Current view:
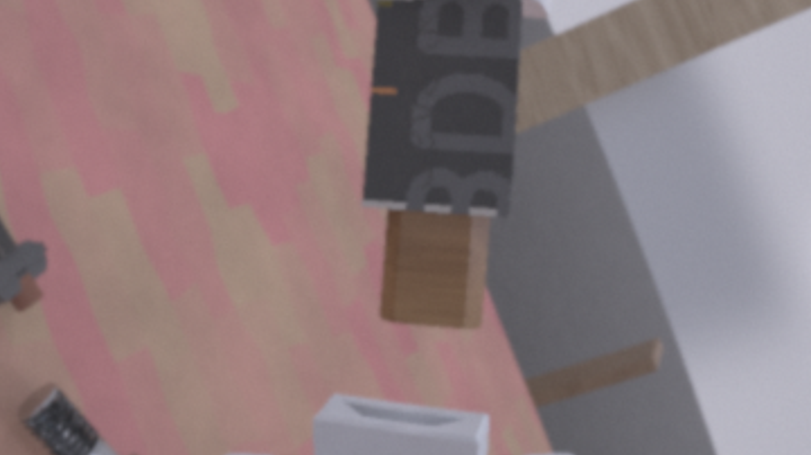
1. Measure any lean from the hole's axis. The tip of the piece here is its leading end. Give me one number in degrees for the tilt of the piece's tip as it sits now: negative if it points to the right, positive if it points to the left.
+3°

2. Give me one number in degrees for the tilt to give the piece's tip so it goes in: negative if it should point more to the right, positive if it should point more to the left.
-3°

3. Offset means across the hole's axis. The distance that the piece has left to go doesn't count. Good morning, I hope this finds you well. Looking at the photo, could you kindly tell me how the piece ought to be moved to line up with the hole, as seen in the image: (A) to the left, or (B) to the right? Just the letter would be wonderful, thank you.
A

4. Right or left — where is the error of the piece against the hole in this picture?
Right

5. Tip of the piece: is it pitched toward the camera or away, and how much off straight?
Toward, 14°

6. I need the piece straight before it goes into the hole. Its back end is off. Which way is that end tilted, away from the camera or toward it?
Away from the camera.
